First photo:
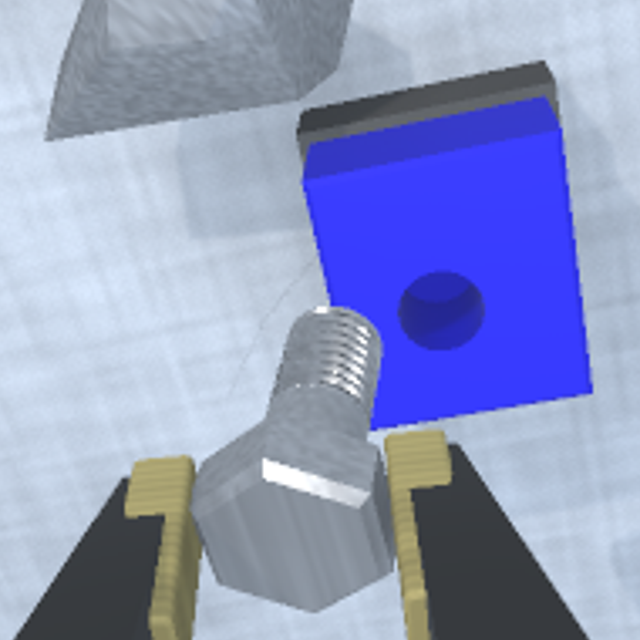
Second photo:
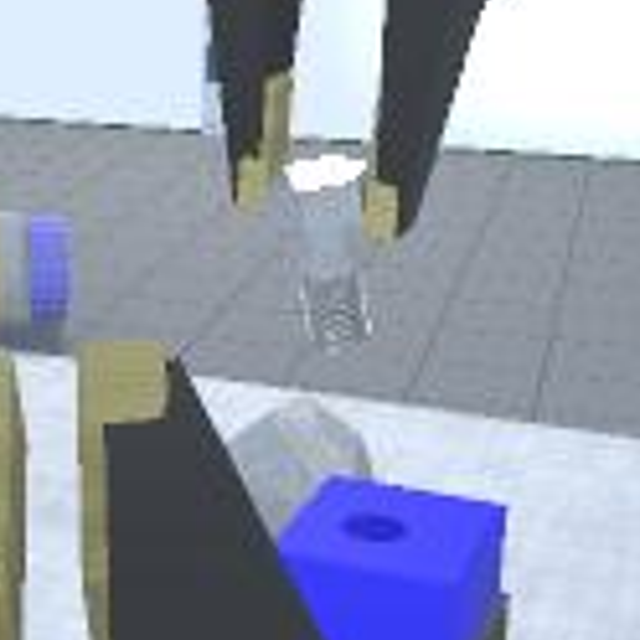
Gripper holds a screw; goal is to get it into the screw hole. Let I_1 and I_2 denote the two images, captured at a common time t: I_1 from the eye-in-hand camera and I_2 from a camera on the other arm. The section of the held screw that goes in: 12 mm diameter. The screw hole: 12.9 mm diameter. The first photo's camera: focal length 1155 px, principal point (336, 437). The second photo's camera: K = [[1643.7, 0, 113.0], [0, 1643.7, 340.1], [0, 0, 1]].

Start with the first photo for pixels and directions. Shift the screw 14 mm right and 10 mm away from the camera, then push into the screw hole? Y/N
No. Swing the screw's rear end 6° right and 10° toward the camera, pivoting on its tip. Then make that move, and slide it straight in.
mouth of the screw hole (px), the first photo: (441, 311)
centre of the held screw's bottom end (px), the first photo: (335, 344)
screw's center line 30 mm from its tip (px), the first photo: (296, 514)
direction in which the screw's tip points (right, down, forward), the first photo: [0.13, -0.64, 0.76]
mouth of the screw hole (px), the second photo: (374, 527)
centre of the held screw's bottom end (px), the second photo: (340, 342)
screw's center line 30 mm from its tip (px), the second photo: (321, 197)
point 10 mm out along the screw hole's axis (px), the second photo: (377, 479)
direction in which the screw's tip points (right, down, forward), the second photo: [0.17, 0.91, 0.38]
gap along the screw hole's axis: 32 mm
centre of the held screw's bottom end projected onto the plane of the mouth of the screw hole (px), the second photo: (331, 494)
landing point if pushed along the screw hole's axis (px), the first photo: (343, 250)
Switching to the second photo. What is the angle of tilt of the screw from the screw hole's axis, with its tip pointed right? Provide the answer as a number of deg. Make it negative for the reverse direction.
9
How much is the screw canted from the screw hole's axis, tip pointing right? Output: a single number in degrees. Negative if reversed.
9
